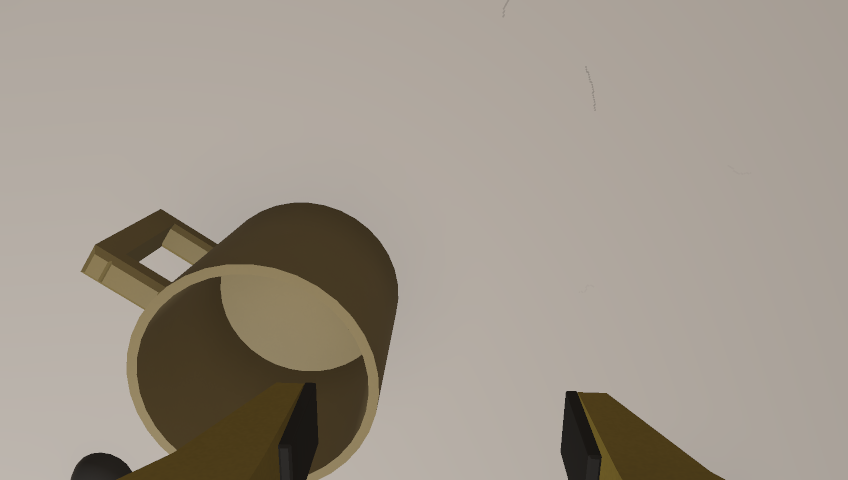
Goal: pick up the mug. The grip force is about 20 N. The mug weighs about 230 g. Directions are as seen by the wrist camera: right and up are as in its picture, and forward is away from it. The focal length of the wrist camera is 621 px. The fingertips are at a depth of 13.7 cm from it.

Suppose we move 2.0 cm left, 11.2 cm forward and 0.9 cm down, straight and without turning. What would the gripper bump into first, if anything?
Nothing

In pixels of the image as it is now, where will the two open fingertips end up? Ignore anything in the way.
[315, 358] and [449, 362]

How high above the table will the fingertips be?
4.6 cm

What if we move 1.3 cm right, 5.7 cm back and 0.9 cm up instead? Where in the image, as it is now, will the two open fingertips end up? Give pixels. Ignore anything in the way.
[345, 461] and [765, 476]

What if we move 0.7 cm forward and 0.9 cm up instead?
[322, 364] and [556, 371]

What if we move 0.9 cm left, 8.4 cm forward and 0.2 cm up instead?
[332, 340] and [484, 344]
